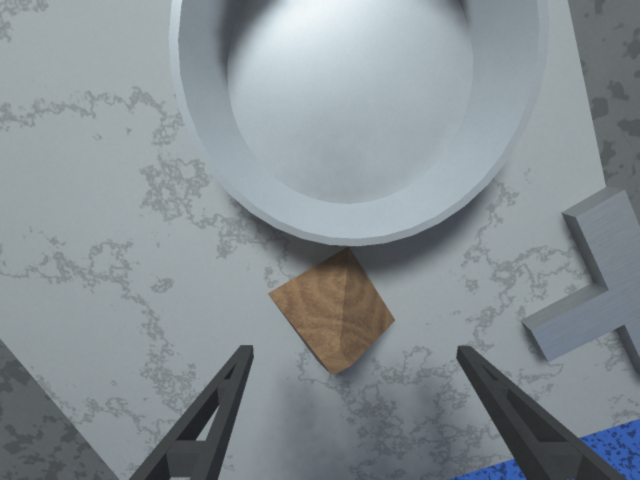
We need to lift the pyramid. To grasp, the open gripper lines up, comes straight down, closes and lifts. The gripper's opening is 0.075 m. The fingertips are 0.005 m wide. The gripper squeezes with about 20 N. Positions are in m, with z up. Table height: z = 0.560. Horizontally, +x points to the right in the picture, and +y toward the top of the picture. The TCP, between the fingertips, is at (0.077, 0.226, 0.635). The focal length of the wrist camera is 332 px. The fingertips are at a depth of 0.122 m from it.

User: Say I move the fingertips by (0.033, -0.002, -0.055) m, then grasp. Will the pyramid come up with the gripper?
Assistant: No

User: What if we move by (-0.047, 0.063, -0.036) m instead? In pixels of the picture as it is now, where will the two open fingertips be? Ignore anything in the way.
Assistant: (150, 169) and (328, 169)

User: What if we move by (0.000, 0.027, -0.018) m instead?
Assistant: (258, 265) and (447, 266)

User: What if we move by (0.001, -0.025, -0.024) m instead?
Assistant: (268, 365) and (431, 366)

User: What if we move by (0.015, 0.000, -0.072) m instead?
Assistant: (304, 274) and (435, 275)

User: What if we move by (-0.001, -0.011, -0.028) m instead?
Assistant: (264, 335) and (427, 336)

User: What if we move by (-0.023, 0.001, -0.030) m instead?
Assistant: (216, 307) and (381, 307)

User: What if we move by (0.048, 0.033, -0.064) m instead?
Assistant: (364, 222) and (507, 222)

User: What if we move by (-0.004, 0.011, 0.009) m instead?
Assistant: (234, 338) and (459, 338)
